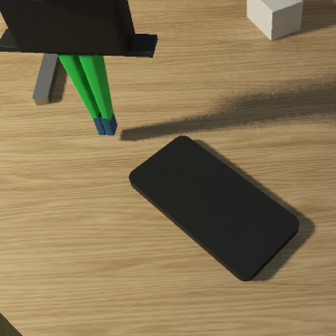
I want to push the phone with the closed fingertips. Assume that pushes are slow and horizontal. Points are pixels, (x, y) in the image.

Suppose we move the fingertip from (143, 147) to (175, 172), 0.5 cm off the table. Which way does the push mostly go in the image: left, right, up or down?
right

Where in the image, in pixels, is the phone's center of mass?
(211, 201)

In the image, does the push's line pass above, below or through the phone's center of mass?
Through it

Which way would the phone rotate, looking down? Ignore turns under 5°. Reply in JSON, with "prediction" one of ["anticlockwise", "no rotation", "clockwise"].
{"prediction": "no rotation"}
